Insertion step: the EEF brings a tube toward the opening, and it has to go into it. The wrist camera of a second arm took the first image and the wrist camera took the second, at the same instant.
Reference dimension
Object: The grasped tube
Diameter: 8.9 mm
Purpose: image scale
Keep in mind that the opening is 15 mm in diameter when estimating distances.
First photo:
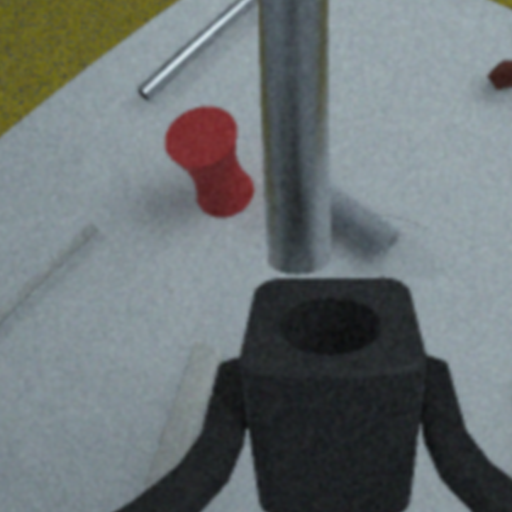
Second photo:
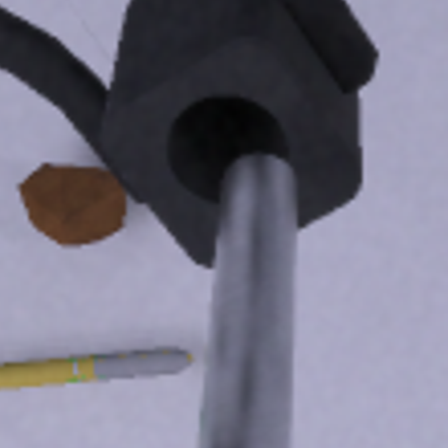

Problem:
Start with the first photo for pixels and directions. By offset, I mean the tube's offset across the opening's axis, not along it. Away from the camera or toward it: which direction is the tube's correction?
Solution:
Toward the camera.
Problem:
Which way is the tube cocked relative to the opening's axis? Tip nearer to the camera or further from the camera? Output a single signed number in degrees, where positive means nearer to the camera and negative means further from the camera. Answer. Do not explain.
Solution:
0
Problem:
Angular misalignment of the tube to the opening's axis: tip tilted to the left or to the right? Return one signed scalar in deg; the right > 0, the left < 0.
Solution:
0
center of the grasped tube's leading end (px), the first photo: [298, 259]
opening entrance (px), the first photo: [330, 324]
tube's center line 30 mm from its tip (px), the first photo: [293, 45]
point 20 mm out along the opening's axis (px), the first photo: [328, 201]
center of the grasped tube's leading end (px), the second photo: [260, 187]
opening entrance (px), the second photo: [227, 151]
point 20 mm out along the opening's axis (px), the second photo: [219, 241]
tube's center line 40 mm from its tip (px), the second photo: [247, 400]
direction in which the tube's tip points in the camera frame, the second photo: [0.00, -0.68, 0.73]
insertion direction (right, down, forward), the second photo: [0.00, -0.69, 0.73]
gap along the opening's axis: 10.5 mm
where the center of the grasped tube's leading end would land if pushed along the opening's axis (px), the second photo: [262, 142]
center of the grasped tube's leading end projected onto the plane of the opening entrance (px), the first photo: [301, 319]
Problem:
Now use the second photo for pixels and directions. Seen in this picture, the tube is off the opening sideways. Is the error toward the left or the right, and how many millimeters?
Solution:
Toward the right, 4.2 mm
